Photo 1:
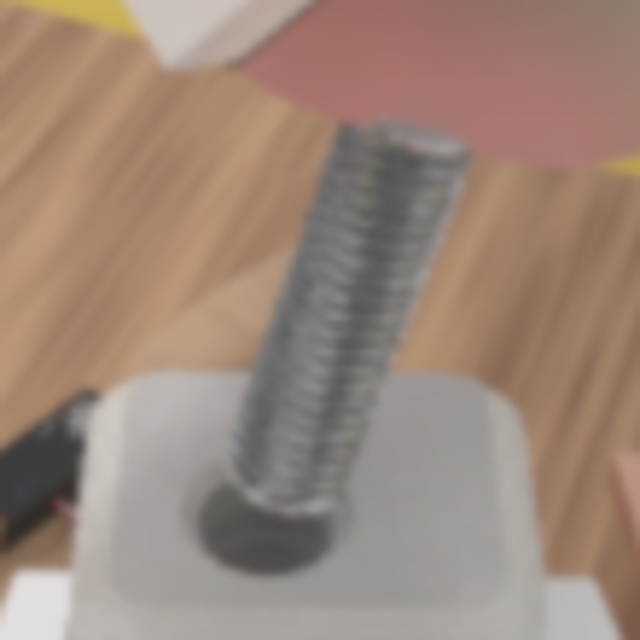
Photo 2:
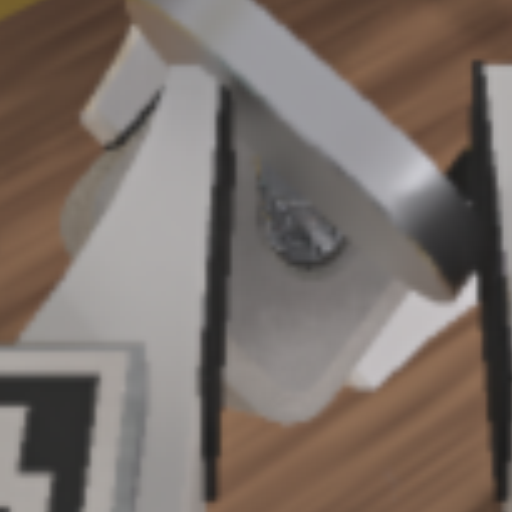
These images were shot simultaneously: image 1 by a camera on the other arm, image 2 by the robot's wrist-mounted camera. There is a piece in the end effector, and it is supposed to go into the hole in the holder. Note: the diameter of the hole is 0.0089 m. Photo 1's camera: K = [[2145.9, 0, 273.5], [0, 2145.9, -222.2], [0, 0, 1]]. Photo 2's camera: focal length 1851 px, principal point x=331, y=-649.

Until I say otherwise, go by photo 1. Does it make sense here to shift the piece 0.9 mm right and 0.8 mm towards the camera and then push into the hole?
No. That move goes the wrong way. Swing the piece's tail end 16 degrees left and 3 degrees towards the camera, pivoting on its tip. Shift the piece 0.9 mm left and 0.8 mm towards the camera. Then guide it straight in.
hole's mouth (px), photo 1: x=267, y=510
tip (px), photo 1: x=282, y=472
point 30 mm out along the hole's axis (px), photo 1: x=270, y=107
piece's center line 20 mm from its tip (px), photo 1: x=379, y=210
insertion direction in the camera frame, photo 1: [-0.01, 0.90, 0.44]
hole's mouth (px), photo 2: x=311, y=217
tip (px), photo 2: x=305, y=216
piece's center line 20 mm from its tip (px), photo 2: x=302, y=172
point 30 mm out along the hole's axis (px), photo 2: x=399, y=205
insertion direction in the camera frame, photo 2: [-0.25, 0.44, 0.86]
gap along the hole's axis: 2.4 mm
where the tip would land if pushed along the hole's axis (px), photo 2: x=299, y=217
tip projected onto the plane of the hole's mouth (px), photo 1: x=282, y=501
